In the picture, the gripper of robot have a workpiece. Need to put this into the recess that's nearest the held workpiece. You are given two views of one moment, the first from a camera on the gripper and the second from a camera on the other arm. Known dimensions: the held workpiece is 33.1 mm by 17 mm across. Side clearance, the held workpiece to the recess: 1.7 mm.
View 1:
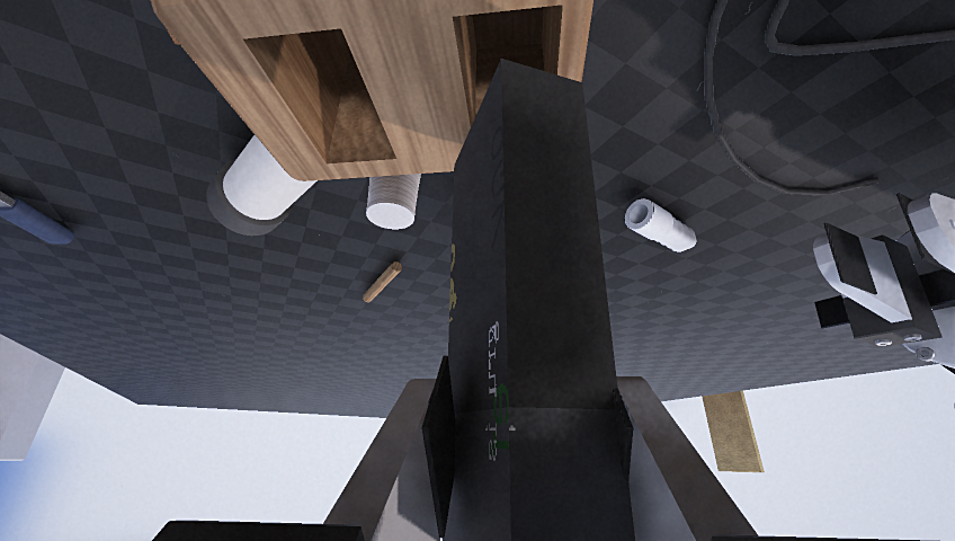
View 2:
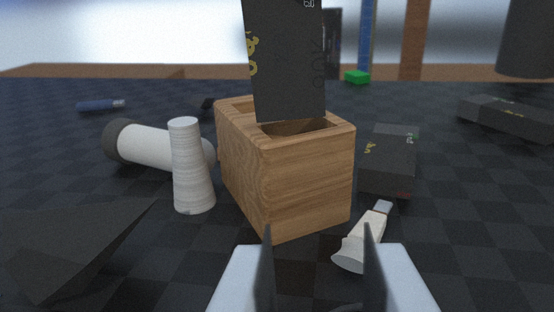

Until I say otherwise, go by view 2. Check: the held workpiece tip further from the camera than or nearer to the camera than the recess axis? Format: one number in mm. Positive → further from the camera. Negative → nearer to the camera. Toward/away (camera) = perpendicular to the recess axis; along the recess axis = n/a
-1.1
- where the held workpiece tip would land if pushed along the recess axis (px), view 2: (290, 126)
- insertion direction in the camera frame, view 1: [0.01, -0.91, 0.42]
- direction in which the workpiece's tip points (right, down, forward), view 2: [0.10, 0.88, 0.46]
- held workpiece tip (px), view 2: (290, 113)
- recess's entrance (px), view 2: (297, 126)
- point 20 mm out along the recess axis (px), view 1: (512, 163)
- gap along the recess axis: 7.1 mm
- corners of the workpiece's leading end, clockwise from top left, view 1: (501, 57), (582, 81), (515, 177), (454, 164)
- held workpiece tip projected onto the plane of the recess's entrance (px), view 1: (508, 106)
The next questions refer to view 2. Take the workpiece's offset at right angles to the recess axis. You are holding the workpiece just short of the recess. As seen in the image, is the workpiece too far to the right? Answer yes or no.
No
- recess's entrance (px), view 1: (510, 93)
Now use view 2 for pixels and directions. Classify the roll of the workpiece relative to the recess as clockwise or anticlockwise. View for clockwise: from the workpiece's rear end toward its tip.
clockwise
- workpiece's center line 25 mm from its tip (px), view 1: (512, 227)
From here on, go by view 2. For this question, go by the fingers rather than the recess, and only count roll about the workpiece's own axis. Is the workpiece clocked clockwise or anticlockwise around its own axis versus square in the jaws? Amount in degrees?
clockwise, 25 degrees
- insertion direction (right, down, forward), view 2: [0.03, 0.90, 0.44]
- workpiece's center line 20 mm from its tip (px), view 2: (287, 73)
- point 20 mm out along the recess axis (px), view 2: (296, 87)
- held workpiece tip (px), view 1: (509, 128)
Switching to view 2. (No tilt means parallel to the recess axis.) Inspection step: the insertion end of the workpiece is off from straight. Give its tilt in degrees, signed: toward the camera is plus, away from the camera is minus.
-2°
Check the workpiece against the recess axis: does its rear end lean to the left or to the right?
left
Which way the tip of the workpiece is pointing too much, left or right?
It points too much to the right.
